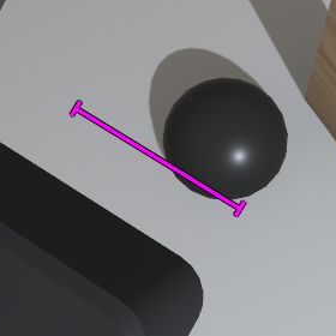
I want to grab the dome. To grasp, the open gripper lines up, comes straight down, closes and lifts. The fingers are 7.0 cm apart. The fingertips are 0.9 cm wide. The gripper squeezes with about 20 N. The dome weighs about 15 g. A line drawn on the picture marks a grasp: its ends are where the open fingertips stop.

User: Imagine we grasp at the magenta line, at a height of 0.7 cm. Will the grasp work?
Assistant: No.
